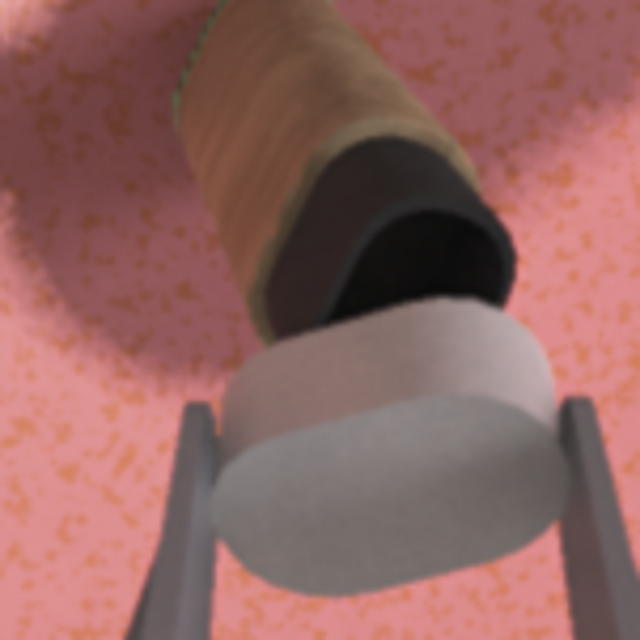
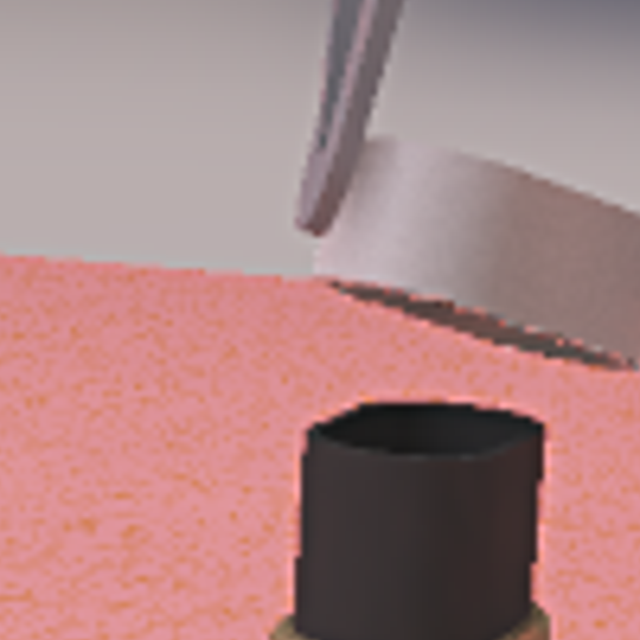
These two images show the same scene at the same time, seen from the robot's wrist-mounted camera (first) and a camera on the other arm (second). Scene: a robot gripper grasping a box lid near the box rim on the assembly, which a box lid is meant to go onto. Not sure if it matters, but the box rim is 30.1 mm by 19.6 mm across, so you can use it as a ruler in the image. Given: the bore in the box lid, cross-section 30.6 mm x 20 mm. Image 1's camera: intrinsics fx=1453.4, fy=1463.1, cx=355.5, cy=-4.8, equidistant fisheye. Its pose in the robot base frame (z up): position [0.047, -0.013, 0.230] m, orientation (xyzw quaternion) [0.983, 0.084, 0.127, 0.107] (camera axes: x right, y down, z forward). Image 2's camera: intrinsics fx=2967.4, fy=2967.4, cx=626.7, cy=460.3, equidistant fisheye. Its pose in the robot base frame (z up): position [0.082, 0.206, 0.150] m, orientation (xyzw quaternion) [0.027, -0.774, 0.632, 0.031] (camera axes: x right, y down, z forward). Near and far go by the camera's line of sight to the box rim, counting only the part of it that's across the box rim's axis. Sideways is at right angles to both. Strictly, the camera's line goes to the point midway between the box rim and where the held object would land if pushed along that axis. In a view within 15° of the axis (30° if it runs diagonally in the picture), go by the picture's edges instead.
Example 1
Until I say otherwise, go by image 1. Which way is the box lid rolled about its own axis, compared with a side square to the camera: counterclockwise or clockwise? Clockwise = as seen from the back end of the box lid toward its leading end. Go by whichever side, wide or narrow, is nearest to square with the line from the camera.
Counterclockwise
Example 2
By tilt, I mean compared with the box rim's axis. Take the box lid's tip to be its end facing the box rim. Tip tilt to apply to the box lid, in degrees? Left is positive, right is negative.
+17.0°
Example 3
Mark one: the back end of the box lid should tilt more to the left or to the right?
right
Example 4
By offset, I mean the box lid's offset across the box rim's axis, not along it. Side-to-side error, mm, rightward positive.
-6.2 mm
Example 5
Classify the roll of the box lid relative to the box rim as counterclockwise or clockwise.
Clockwise
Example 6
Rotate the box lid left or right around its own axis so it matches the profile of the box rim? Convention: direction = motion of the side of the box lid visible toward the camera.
Left
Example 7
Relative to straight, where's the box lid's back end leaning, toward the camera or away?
It's leaning away from the camera.
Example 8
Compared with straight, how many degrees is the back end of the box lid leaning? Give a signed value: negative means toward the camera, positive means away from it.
+5.6°
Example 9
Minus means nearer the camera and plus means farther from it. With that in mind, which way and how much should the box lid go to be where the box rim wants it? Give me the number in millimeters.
-1.8 mm
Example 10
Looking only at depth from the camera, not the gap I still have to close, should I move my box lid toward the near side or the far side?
Toward the near side.
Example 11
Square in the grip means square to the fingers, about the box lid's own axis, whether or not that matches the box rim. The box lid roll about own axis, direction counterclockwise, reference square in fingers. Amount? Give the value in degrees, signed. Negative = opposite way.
19.8
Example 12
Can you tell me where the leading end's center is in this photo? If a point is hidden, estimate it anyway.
(386, 405)
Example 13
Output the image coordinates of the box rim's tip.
(407, 322)
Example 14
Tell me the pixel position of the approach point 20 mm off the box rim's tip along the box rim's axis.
(462, 412)
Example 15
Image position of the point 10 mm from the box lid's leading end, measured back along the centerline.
(388, 474)
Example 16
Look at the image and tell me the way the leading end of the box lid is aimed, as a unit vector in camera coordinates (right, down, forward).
[-0.01, -0.44, 0.90]
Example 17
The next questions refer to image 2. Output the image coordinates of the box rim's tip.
(427, 428)
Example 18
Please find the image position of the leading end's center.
(476, 326)
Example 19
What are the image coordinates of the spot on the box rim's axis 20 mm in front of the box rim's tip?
(442, 223)
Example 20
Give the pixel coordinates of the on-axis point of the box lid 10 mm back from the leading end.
(503, 228)
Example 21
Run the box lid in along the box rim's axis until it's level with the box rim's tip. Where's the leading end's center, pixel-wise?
(469, 421)
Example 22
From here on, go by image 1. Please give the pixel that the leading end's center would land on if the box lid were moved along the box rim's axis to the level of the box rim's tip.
(364, 363)
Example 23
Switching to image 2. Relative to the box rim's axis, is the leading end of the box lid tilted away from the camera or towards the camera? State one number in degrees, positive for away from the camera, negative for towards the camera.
-14.3
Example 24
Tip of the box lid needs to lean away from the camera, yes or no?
Yes
